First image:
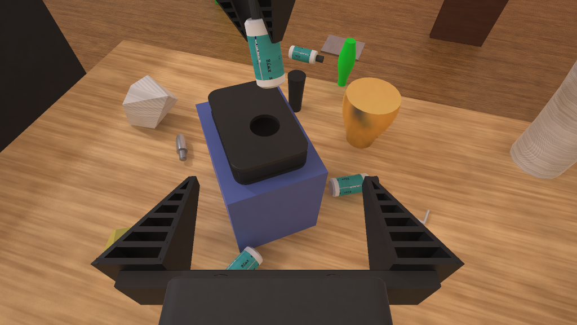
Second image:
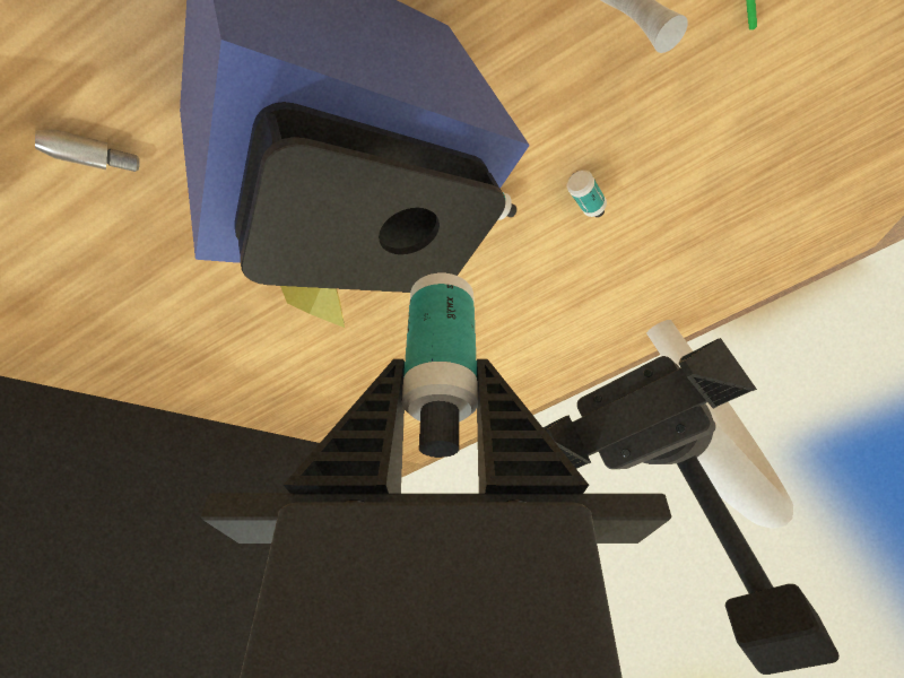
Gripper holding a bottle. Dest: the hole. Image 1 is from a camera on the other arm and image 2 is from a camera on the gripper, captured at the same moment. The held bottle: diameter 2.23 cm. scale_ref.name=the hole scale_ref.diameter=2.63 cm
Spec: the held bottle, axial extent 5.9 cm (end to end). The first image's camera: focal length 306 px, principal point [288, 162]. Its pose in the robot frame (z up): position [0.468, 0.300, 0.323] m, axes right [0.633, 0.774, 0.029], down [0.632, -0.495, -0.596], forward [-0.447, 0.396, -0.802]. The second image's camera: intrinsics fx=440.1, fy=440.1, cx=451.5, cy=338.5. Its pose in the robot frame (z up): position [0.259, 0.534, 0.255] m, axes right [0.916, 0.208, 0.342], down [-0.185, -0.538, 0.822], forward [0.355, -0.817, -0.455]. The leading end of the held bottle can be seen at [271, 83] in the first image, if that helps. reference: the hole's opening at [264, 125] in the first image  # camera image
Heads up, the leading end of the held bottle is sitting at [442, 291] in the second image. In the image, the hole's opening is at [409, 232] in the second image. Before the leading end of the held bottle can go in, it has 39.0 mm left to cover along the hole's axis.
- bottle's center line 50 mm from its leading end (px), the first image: [258, 13]

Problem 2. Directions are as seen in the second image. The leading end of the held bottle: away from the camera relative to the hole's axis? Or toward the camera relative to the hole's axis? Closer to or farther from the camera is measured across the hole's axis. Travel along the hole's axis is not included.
toward
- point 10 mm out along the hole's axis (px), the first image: [264, 116]

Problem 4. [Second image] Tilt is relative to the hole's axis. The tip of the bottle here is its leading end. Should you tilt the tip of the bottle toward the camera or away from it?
toward

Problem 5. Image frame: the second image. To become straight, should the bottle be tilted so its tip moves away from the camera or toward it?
It should be tilted so its tip moves toward the camera.
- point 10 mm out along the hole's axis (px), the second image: [417, 250]

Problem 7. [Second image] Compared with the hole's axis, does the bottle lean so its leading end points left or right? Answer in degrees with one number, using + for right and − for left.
17

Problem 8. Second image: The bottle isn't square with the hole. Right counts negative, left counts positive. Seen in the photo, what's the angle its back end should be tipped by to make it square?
-17°
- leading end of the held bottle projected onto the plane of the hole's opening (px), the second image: [409, 215]
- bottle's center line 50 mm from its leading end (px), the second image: [439, 418]
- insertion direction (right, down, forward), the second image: [-0.34, -0.82, 0.45]
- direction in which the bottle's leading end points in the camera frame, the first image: [0.14, 0.82, 0.55]
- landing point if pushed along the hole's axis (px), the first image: [272, 119]

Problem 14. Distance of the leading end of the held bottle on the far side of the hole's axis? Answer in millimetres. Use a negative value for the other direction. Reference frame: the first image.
6

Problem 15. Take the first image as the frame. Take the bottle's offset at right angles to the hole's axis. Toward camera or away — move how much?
6 mm toward the camera.
